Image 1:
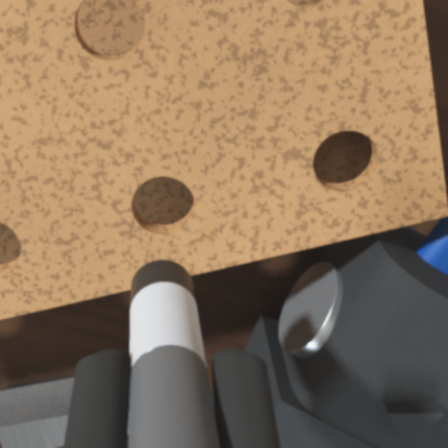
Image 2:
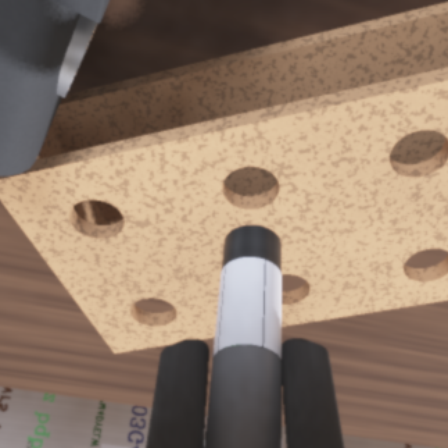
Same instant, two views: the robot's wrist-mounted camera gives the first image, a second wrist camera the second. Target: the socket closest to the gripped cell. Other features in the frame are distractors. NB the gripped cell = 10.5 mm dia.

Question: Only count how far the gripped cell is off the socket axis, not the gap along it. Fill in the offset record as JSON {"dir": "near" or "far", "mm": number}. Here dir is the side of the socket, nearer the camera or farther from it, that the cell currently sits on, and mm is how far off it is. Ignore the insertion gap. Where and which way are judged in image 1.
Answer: {"dir": "far", "mm": 5.3}

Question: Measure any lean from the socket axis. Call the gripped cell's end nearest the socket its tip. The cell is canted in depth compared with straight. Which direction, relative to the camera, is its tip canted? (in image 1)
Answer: Away from the camera

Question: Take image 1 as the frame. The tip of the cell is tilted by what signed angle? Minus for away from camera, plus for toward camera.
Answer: -2°

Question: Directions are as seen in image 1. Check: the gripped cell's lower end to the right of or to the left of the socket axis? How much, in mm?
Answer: 0.2 mm right

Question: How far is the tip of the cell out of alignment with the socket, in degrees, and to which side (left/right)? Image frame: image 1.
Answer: 3 degrees, left

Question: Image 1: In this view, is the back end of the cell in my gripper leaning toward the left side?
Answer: No

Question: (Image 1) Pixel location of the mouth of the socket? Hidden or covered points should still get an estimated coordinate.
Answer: (163, 205)

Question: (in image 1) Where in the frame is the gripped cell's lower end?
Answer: (161, 286)

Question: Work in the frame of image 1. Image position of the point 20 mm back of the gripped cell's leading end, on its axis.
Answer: (167, 359)

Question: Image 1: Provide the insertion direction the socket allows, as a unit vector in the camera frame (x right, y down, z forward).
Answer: [0.00, -0.36, 0.93]

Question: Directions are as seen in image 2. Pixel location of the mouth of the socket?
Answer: (250, 188)

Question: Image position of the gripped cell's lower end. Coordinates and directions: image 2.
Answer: (252, 242)

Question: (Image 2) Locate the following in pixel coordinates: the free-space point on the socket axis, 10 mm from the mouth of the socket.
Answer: (251, 221)

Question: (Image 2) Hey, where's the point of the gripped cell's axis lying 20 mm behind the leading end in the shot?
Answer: (248, 339)

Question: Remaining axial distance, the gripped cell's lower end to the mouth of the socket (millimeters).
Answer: 20.7 mm

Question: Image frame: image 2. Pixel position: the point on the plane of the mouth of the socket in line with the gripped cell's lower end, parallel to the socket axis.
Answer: (250, 169)

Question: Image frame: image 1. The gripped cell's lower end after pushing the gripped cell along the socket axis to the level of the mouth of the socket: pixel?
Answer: (163, 230)

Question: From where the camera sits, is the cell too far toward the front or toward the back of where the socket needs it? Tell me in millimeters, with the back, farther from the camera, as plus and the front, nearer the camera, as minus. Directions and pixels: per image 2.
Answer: -5.3 mm

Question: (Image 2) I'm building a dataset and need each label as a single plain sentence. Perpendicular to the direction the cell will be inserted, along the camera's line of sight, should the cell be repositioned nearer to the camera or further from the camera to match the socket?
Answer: It should be repositioned further from the camera.
